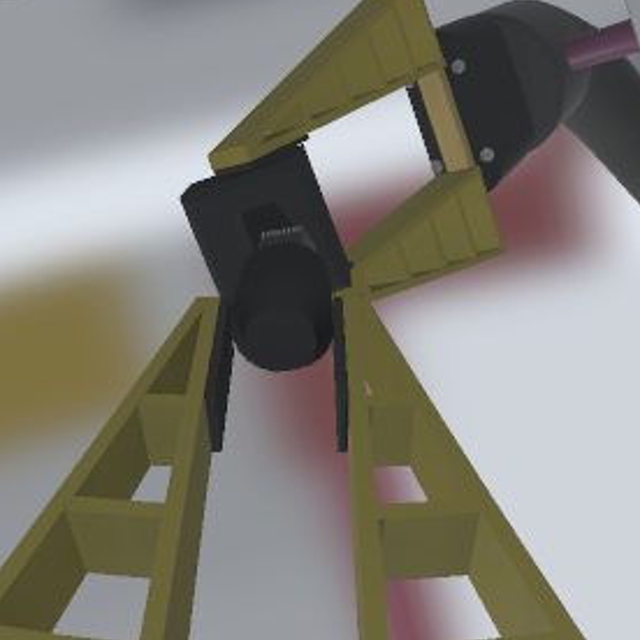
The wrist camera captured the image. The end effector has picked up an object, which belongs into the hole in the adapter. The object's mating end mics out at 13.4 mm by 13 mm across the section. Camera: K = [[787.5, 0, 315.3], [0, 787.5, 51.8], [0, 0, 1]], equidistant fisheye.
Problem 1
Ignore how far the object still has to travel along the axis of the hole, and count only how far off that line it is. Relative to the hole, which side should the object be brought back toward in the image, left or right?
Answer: Left
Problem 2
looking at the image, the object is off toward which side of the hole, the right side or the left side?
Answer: the right side
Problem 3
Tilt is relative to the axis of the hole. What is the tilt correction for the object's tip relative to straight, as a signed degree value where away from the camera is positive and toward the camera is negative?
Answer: +1.8°
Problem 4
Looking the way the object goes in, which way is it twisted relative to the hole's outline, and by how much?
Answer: Clockwise, 9.5°
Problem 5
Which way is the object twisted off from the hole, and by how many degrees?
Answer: Clockwise, 9.5°
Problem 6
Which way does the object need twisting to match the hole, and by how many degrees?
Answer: Counterclockwise, 9.5°
